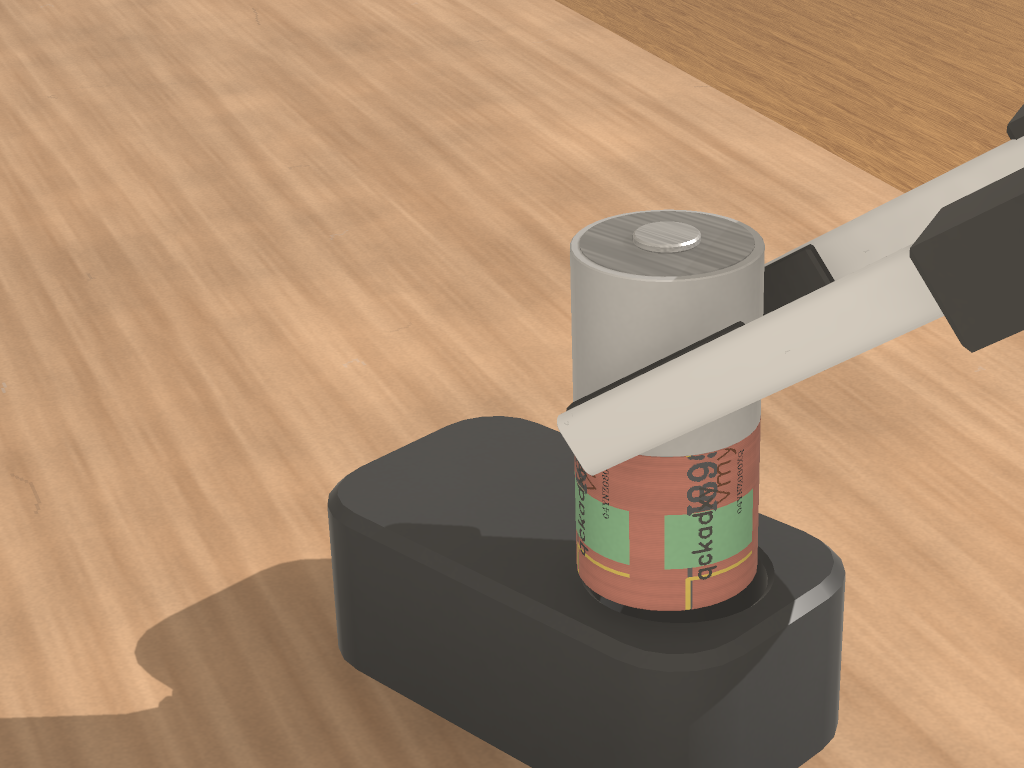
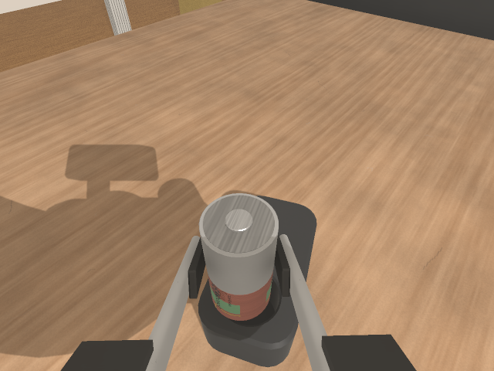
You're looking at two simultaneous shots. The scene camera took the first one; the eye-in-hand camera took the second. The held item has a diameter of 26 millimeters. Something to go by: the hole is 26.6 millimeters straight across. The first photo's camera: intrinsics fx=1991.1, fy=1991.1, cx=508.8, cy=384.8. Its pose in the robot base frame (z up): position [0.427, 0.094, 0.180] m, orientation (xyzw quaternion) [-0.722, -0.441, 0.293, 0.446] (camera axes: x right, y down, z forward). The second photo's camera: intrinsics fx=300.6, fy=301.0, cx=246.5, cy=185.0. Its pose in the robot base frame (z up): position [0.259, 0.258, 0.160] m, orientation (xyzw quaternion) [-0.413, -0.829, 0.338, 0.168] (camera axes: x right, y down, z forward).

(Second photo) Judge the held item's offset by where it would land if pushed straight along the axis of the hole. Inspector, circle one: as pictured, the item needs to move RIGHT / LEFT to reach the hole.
Right
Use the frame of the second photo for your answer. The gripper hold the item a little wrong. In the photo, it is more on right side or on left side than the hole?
Left side
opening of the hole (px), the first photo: (676, 570)
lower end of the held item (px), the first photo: (666, 565)
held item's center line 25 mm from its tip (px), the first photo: (666, 409)
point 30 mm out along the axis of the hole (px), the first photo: (678, 386)
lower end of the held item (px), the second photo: (241, 291)
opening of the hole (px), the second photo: (250, 294)
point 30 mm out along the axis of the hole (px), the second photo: (250, 259)
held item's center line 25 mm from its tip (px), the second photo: (240, 261)
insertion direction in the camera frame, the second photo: [0.00, 0.70, 0.72]
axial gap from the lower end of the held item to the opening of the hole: 3 mm
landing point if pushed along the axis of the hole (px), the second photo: (241, 294)
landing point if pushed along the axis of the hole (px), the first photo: (666, 583)
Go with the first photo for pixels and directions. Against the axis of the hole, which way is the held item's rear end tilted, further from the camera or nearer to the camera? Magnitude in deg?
0.1° further
